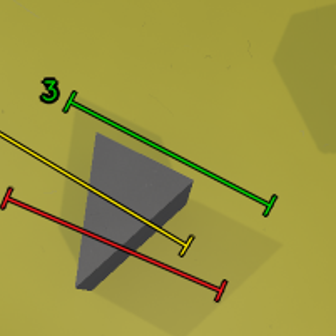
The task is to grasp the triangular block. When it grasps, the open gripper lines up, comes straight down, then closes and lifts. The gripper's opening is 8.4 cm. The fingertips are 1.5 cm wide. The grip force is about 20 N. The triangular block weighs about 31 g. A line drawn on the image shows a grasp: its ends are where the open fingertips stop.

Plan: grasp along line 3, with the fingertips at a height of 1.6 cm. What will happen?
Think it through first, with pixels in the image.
Open fingertips: (69, 101) and (270, 205)
Way in: clear.
Between the pads: nothing. They close 0.3 cm to the side of it.
Answer: The fingers miss it, and close on air.
